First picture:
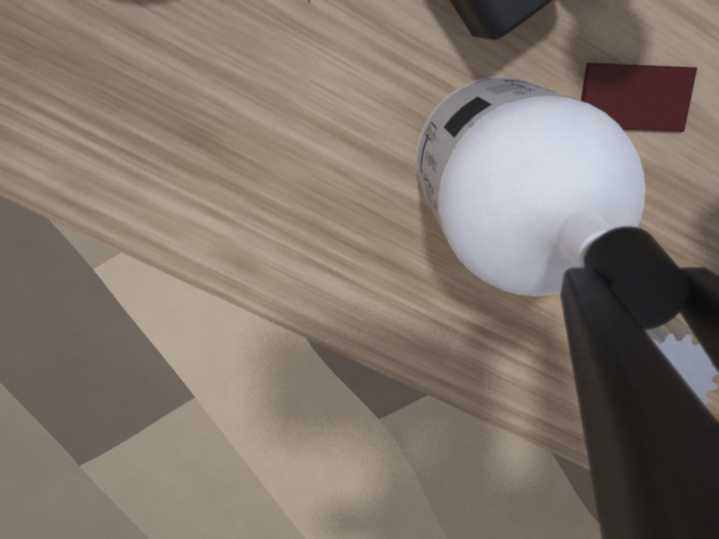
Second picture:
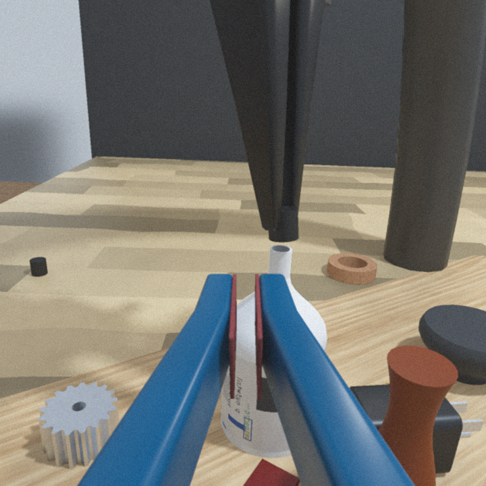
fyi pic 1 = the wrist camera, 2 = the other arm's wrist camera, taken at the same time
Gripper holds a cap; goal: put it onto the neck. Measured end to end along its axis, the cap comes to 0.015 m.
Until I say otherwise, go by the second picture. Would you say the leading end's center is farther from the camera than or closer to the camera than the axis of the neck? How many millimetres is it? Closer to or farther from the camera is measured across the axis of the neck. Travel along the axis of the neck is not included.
1.3 mm closer
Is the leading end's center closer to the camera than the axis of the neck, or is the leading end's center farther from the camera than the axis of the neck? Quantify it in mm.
1.3 mm closer
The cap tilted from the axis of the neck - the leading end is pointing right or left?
right
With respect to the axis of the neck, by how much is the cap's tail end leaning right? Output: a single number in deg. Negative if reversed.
-6.6
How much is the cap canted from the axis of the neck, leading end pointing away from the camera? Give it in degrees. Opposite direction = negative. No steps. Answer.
-5.1
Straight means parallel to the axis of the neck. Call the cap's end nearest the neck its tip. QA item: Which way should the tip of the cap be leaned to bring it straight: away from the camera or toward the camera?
The tip should be leaned 5.1° away from the camera.
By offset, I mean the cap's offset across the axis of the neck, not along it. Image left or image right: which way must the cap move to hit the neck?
Image left
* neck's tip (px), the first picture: [604, 256]
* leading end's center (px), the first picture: [620, 258]
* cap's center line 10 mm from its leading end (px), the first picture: [638, 283]
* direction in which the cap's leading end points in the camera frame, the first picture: [0.00, -0.48, 0.88]
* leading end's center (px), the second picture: [283, 238]
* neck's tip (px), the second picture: [280, 248]
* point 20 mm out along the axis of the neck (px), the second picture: [283, 209]
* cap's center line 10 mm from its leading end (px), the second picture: [282, 218]
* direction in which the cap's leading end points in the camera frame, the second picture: [0.07, 0.97, 0.25]
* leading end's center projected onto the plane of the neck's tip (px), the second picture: [283, 249]
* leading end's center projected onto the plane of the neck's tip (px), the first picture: [609, 249]
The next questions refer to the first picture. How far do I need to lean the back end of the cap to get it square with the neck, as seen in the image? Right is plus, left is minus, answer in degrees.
2.0°
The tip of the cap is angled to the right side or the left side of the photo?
It is angled to the right side.
